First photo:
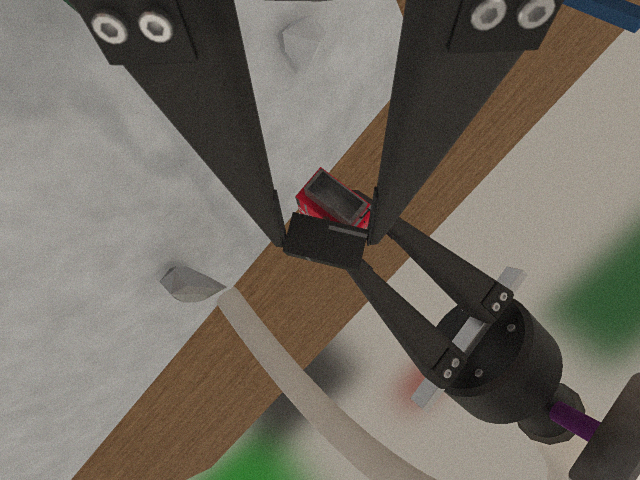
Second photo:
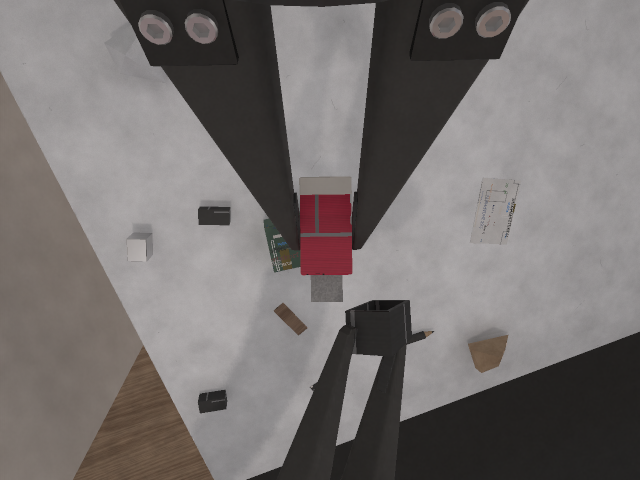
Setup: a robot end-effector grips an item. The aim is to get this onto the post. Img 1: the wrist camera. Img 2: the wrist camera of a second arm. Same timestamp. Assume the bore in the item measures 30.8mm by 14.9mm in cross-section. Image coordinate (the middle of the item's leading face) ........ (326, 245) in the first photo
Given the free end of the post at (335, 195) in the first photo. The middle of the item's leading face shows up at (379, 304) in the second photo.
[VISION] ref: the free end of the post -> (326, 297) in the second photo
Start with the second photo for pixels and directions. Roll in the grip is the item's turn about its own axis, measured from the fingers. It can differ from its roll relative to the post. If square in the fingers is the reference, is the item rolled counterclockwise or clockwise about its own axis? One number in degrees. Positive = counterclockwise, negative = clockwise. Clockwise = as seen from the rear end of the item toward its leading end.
-15

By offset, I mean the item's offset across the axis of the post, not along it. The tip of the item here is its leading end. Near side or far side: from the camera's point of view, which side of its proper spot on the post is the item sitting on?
Near side

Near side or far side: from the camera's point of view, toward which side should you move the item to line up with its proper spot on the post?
Far side

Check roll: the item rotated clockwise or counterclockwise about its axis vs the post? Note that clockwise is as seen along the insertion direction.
Counterclockwise

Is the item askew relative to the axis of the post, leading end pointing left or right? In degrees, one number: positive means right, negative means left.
-2

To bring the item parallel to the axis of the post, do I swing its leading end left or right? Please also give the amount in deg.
Right, 2 deg

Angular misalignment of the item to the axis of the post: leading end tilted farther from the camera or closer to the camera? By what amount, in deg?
Farther, 1 deg
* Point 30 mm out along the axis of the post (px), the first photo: (336, 173)
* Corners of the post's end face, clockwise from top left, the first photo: (321, 167), (367, 203), (350, 224), (303, 188)
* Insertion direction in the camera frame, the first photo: [0.03, 0.19, 0.98]
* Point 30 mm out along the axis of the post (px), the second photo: (327, 364)
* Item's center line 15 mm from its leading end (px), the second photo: (381, 340)
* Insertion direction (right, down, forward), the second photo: [-0.01, -1.00, 0.03]
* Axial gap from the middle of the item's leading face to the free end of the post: 1.8 mm
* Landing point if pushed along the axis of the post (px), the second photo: (379, 300)
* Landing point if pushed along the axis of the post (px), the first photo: (326, 246)
